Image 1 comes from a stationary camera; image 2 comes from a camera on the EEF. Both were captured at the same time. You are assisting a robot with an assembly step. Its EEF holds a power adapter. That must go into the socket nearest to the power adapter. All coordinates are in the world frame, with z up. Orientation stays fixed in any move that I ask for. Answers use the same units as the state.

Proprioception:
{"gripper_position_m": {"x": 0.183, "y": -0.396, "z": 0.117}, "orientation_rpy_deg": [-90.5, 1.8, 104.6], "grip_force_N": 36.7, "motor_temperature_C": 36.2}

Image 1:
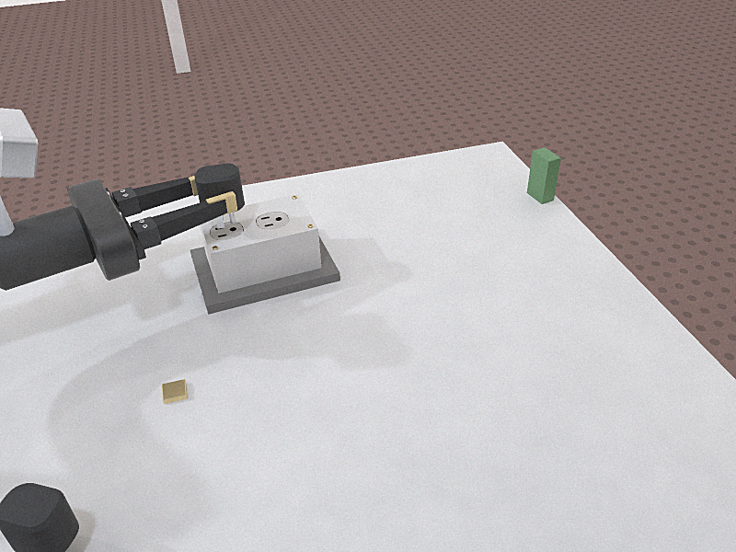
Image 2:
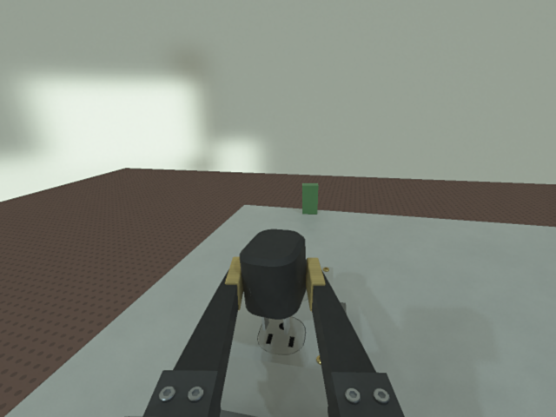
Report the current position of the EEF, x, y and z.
{"x": 0.183, "y": -0.396, "z": 0.117}
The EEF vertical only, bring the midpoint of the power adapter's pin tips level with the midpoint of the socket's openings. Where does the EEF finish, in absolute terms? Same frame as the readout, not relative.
{"x": 0.183, "y": -0.396, "z": 0.111}
